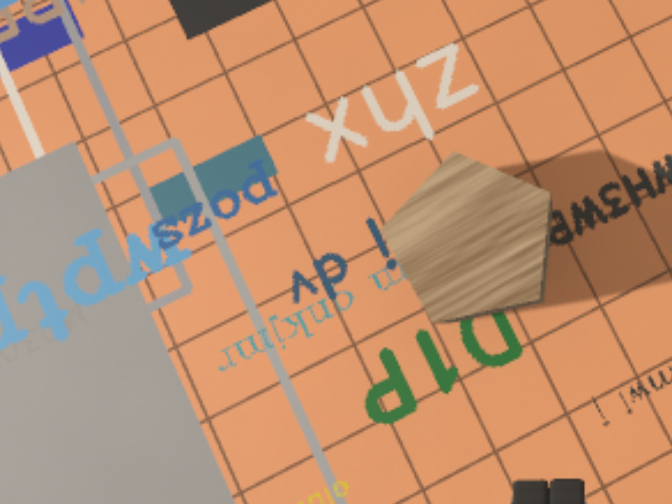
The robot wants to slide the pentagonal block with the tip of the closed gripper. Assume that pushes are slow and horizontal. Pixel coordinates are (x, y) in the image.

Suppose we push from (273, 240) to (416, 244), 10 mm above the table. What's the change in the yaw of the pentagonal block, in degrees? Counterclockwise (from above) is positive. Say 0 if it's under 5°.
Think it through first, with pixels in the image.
In the image, it goes mostly right.
The center of mass is at (478, 244).
The push's line passes through the center of mass.
Pushing right, through the center of mass, slides it with almost no turn.
Answer: 0
